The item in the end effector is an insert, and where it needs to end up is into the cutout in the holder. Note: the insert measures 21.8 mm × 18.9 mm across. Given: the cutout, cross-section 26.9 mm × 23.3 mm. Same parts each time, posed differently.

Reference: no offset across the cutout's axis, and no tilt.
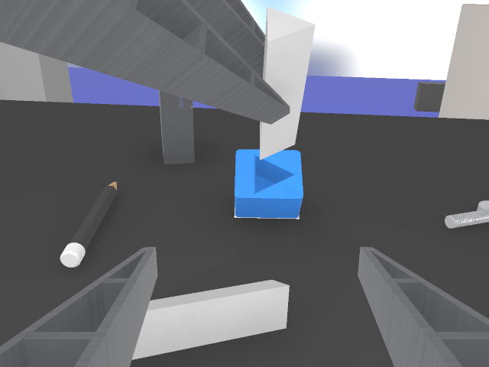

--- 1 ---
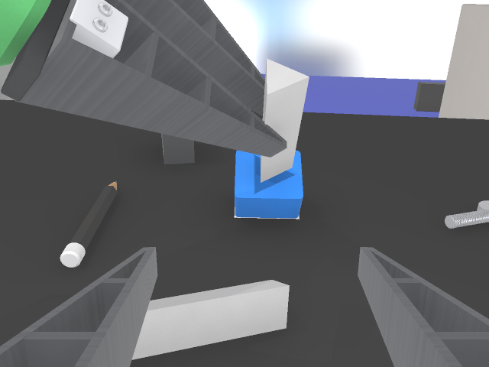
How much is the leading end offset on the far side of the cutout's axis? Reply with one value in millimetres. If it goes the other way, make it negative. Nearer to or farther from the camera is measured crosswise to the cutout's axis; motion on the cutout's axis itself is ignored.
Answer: 3.9

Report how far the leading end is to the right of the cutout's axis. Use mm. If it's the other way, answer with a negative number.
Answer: 1.1

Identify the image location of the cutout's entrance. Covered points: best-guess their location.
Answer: [268, 173]

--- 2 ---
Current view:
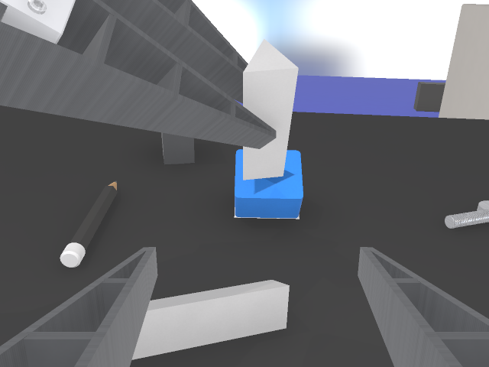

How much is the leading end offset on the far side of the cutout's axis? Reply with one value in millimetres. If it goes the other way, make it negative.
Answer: -10.1

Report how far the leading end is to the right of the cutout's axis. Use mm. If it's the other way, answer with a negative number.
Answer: -4.2

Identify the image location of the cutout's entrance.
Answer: [268, 173]

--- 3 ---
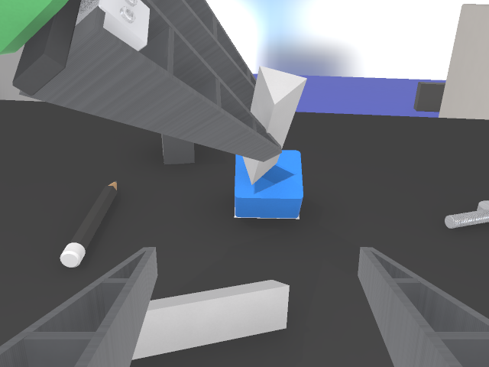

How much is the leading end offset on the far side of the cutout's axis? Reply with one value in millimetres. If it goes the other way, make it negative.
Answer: 2.2

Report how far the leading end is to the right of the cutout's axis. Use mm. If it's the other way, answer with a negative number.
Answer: -7.2

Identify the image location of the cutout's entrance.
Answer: [268, 173]

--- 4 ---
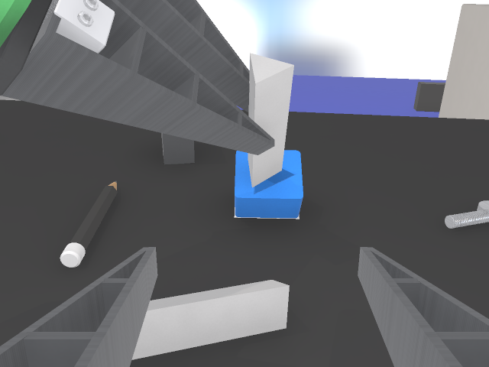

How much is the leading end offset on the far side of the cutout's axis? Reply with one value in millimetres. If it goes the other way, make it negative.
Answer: -0.9

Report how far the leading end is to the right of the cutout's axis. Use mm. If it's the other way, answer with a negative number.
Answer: -4.7

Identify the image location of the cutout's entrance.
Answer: [268, 173]

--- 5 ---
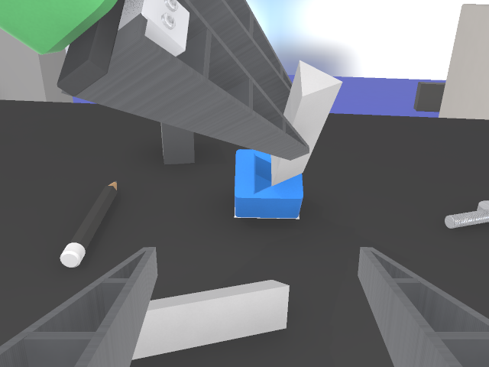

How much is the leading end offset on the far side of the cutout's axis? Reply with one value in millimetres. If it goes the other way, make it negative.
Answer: 1.3

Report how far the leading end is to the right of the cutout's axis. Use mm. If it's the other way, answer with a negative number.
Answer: 7.6

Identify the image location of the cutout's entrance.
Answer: [268, 173]

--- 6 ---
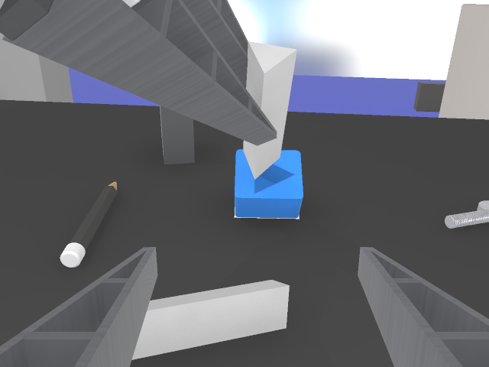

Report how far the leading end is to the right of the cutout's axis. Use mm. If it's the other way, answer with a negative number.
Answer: -5.9

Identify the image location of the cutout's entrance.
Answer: [268, 173]

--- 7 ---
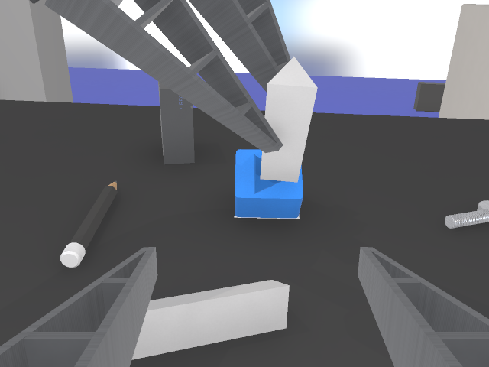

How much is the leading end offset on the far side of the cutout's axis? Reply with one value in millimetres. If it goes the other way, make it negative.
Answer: 0.9

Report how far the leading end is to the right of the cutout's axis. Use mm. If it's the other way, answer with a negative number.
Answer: 6.2

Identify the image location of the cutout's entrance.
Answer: [268, 173]
